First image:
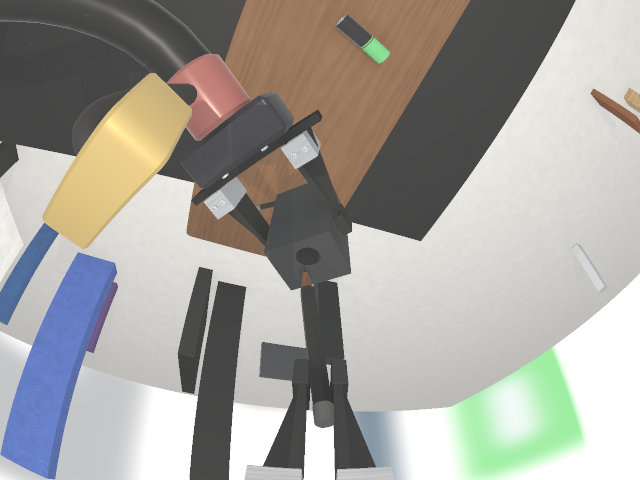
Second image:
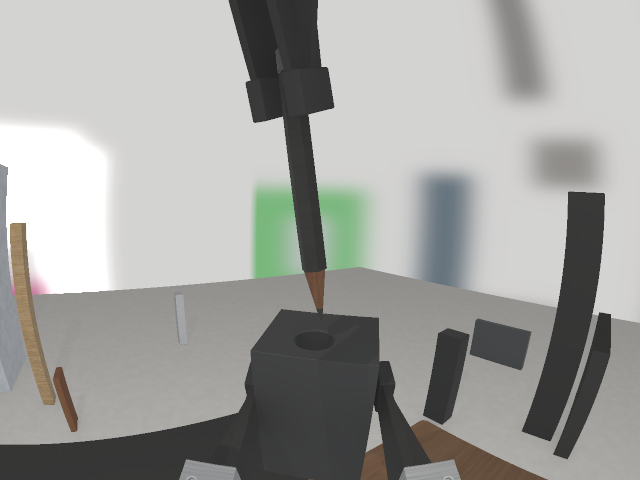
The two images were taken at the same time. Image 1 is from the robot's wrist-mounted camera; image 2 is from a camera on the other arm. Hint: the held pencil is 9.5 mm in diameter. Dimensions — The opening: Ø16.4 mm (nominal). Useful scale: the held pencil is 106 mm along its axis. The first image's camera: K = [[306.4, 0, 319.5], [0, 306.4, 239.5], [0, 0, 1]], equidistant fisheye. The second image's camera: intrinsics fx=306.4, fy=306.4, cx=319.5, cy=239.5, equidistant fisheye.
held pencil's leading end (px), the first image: [304, 268]
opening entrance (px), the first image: [307, 257]
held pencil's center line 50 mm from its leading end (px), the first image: [312, 327]
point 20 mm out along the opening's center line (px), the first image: [306, 278]
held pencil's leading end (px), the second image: [321, 319]
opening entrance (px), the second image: [314, 339]
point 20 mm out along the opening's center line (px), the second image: [315, 293]
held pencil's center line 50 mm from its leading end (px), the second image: [304, 191]
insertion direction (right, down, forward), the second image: [-0.03, 0.98, 0.19]
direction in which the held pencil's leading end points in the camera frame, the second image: [0.12, 0.98, 0.17]
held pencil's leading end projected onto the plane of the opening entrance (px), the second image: [320, 339]
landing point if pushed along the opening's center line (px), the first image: [305, 258]
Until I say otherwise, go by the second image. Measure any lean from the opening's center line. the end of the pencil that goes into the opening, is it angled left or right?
right
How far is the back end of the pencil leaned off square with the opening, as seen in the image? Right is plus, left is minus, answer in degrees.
-8°
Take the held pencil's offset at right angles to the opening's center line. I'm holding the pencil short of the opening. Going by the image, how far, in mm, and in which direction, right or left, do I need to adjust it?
2.4 mm, left
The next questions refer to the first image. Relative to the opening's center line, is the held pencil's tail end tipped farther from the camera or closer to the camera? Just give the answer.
closer
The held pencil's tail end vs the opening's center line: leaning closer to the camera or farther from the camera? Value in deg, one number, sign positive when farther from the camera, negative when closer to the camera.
-5
